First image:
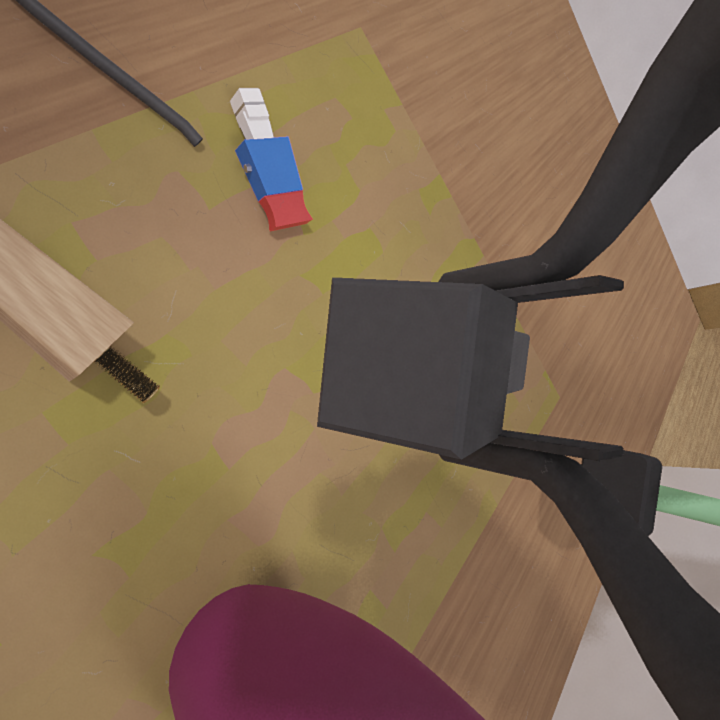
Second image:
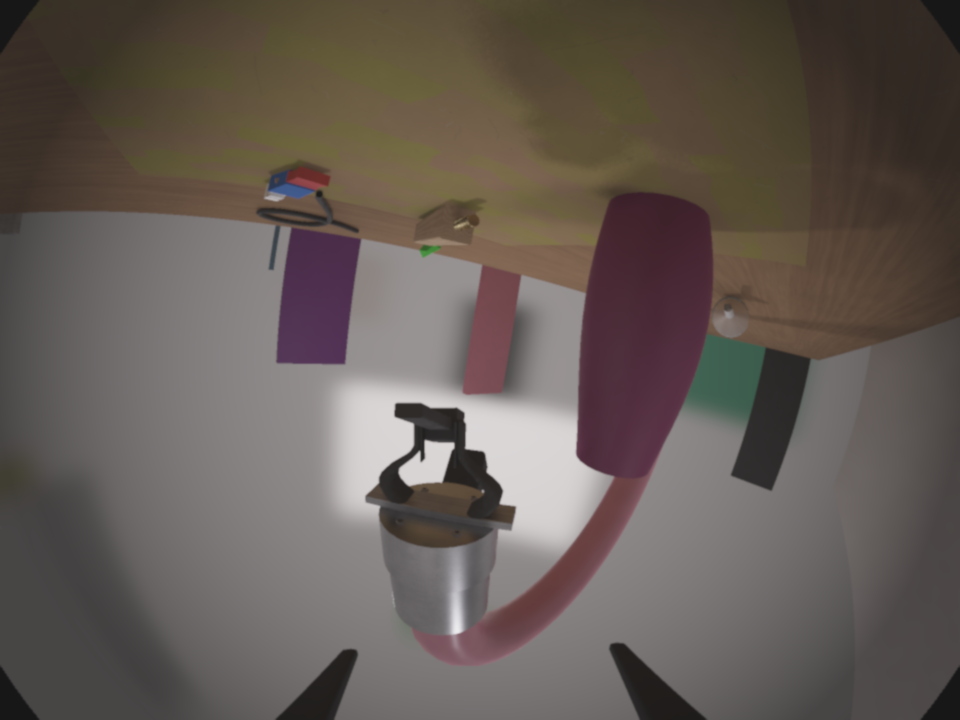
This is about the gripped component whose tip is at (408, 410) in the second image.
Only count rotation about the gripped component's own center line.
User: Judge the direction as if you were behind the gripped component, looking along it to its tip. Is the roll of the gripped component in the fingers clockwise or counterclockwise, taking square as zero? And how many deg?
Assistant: Clockwise, 7°
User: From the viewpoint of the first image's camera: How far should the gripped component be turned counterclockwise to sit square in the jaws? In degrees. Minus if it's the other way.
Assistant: 7
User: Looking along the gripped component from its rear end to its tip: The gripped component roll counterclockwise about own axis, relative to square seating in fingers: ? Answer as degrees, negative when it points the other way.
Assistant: -7
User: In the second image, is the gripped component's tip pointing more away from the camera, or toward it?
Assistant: Toward
